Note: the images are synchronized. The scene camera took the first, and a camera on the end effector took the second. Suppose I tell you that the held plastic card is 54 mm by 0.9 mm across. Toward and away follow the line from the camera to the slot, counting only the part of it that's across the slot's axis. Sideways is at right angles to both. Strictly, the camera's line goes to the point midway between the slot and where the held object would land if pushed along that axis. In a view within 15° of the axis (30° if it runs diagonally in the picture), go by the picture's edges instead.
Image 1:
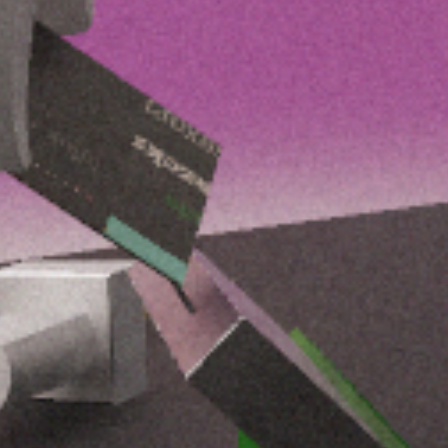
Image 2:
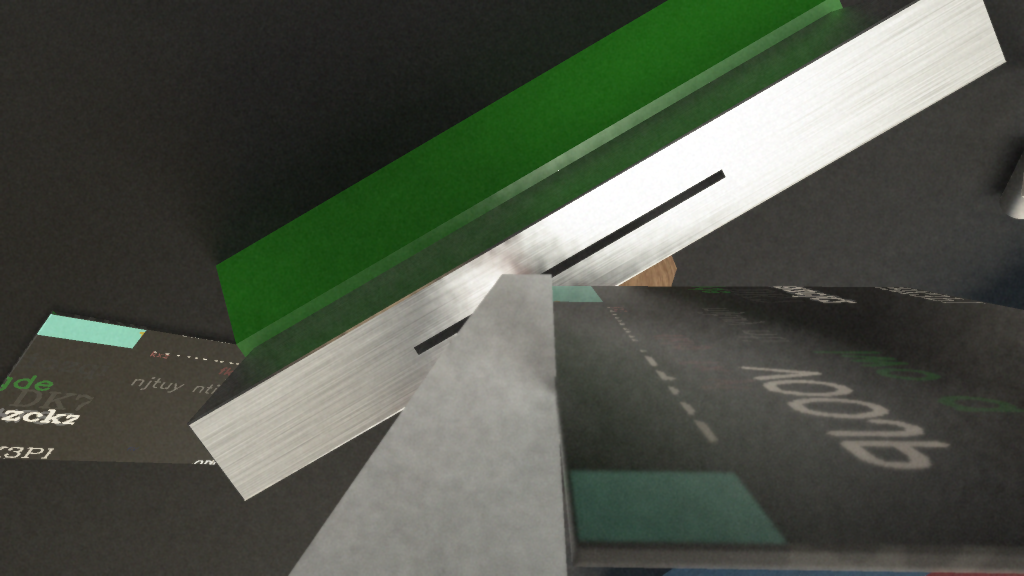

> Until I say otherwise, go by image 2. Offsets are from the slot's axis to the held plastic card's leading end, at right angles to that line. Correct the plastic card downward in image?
No
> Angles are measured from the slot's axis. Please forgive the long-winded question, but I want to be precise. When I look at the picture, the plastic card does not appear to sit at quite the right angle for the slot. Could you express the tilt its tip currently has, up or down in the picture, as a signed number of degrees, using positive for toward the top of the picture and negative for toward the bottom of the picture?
-6°
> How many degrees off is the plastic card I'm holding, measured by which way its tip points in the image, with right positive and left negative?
7°
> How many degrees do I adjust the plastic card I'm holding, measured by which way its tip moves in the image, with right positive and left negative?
-7°
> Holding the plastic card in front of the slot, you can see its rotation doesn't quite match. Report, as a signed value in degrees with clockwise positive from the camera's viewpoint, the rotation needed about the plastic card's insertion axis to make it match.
-30 degrees
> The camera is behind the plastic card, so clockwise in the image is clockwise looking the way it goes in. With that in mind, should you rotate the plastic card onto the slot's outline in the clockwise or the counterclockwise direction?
Rotate it in the counterclockwise direction.
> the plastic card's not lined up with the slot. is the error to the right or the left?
to the right
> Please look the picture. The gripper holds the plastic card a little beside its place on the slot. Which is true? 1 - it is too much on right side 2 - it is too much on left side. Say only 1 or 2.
1
